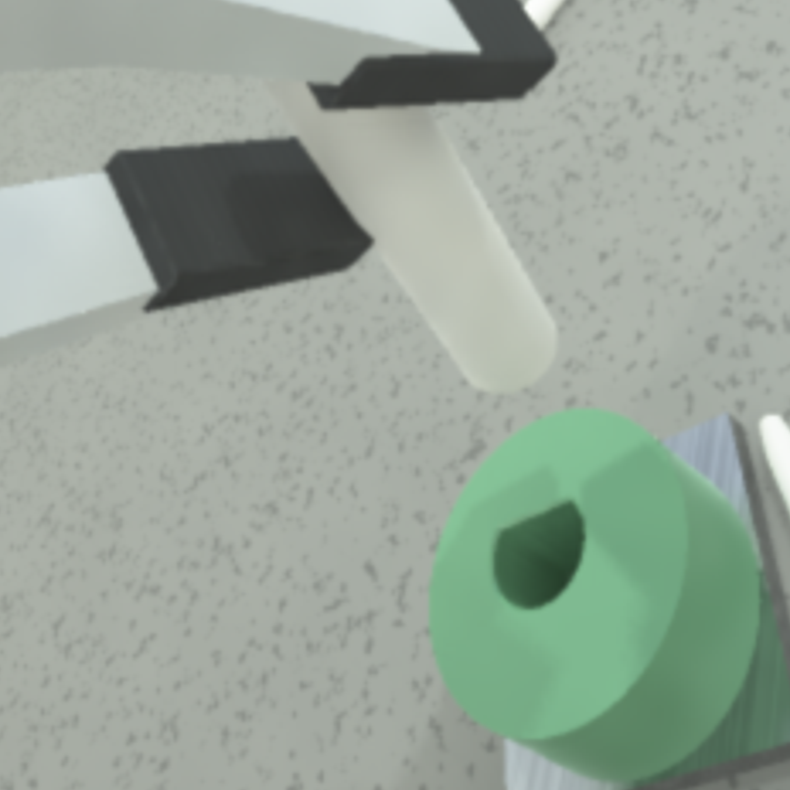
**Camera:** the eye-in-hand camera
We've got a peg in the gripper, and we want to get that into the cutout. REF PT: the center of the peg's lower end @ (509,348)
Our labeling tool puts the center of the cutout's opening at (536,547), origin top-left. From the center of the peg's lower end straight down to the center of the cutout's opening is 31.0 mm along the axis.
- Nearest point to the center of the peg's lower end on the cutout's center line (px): (436,482)
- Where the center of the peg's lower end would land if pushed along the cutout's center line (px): (600,419)
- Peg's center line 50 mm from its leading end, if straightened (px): (335,213)
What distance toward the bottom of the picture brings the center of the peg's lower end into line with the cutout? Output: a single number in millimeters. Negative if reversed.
+28.2
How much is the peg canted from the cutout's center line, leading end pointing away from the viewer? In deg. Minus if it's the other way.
+15
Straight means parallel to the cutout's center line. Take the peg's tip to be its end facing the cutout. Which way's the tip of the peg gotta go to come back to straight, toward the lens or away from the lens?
Toward
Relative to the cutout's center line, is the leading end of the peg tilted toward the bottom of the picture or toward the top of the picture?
Down
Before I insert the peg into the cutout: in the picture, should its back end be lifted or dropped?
Dropped
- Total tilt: 19°
